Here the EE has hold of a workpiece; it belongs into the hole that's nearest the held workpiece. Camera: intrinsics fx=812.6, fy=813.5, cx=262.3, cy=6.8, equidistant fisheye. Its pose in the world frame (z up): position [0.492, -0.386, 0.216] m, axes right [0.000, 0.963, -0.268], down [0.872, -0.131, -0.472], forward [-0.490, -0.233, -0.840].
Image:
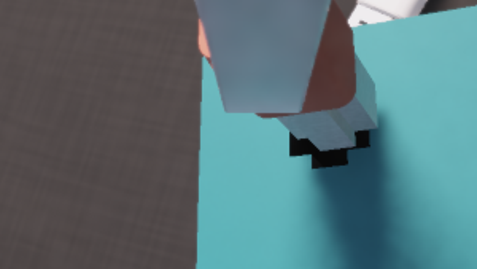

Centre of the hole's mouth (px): (328, 129)
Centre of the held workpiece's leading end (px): (336, 112)
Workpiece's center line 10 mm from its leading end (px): (315, 85)
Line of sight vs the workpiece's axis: 26°
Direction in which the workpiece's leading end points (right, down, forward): [0.36, 0.46, 0.81]
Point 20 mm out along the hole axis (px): (284, 75)
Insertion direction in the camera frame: [0.34, 0.46, 0.82]
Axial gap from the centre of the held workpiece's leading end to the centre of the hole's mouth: 2.6 mm
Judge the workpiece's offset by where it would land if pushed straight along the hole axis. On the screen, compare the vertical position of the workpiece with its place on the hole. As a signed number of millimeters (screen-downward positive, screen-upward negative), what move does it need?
+1.4 mm
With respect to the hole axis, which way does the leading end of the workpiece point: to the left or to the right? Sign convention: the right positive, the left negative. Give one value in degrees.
1
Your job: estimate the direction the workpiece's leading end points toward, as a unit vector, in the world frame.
[0.00, 0.09, -1.00]
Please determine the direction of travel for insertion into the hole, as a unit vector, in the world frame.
[0.00, 0.07, -1.00]
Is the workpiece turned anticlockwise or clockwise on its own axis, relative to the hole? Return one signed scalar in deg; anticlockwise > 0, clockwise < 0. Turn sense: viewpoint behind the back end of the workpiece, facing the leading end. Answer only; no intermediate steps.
0
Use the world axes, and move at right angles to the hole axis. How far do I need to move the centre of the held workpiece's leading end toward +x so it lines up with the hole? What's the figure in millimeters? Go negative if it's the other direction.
1.4
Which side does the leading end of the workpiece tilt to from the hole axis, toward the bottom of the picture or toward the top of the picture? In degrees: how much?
0°
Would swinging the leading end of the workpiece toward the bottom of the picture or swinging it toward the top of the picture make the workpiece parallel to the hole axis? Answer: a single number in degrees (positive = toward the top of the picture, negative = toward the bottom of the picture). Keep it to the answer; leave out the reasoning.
0
